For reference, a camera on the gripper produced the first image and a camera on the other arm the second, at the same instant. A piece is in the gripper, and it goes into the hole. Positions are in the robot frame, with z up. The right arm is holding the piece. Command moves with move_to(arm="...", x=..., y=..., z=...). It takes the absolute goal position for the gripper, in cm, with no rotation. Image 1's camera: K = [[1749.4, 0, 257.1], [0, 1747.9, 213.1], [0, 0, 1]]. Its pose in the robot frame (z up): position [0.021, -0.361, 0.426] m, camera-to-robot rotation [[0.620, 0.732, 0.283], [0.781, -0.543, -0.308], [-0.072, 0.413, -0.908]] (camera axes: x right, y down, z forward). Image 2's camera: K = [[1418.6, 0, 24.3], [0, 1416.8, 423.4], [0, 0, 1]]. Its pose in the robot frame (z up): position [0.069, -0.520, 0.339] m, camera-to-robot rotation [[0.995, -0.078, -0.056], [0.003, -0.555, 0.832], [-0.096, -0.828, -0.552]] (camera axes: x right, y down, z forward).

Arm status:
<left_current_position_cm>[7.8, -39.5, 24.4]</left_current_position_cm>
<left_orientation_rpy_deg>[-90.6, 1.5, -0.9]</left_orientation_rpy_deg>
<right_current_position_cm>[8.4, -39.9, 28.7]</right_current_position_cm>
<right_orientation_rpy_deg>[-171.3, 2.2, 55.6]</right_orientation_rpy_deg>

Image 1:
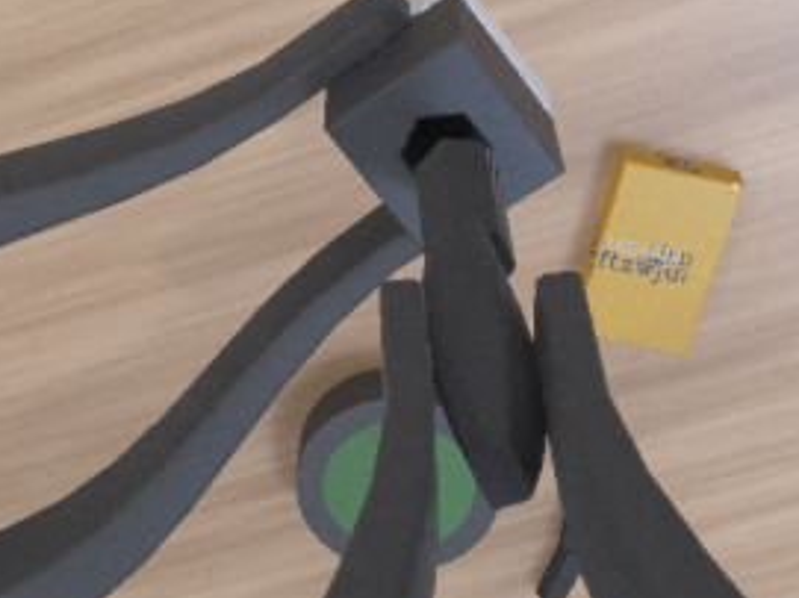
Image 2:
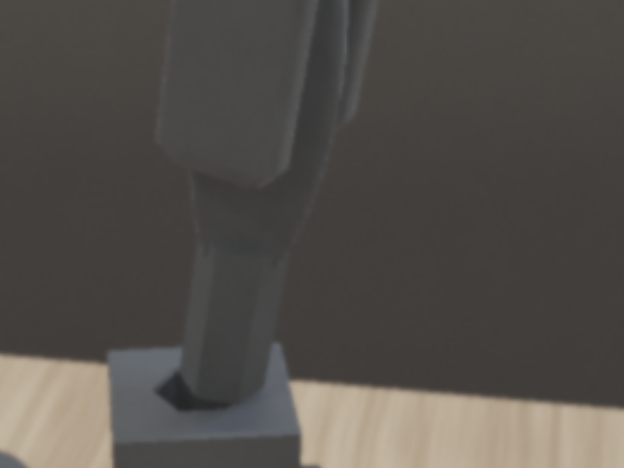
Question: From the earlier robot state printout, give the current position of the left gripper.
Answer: [7.8, -39.5, 24.4]
